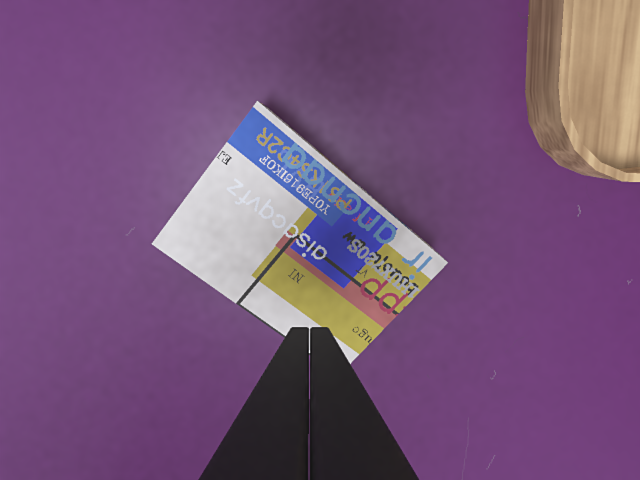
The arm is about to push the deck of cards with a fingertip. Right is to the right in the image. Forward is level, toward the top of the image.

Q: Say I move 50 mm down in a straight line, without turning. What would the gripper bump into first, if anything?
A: The deck of cards
